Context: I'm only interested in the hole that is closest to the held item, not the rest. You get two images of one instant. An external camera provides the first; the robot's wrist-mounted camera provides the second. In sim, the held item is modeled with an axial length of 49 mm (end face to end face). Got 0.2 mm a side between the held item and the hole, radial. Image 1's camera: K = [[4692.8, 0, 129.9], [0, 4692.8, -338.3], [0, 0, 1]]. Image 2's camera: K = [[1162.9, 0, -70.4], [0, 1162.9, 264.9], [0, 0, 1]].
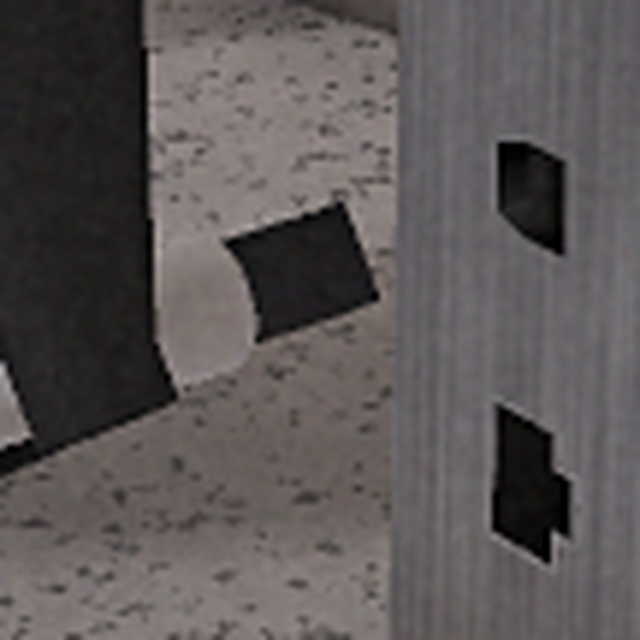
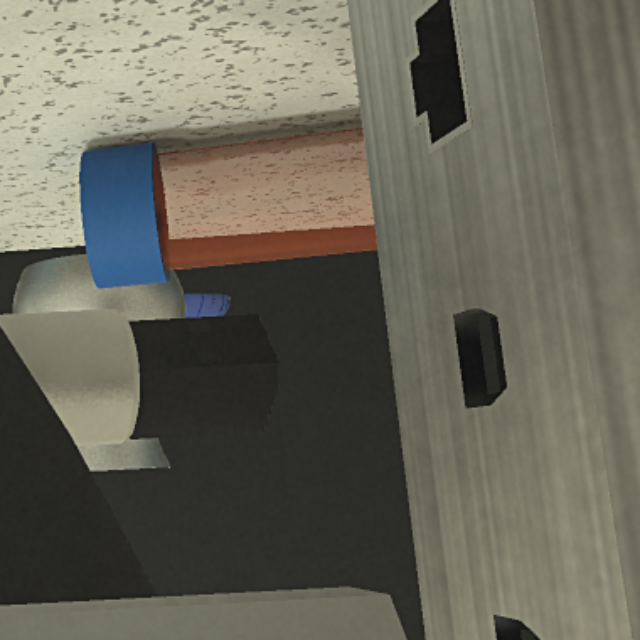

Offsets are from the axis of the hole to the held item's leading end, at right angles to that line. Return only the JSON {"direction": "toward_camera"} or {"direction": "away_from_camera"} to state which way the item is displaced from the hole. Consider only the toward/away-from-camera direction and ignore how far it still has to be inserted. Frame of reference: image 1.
{"direction": "away_from_camera"}
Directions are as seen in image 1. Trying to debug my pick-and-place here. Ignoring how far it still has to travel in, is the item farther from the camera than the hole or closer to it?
Farther
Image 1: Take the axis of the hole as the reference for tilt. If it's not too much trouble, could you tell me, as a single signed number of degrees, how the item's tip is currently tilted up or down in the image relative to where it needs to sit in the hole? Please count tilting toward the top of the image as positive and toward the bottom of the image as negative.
-3°
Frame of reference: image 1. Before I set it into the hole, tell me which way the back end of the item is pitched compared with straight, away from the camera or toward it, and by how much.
Away from the camera by 2°
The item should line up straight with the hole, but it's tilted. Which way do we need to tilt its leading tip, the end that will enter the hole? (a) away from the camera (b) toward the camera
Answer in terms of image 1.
a
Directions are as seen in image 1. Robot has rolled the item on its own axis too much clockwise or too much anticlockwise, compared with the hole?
anticlockwise
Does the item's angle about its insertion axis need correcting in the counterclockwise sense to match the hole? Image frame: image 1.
No.
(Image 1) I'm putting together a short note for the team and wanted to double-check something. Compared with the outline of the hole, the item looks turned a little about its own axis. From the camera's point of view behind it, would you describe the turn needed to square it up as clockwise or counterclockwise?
Clockwise
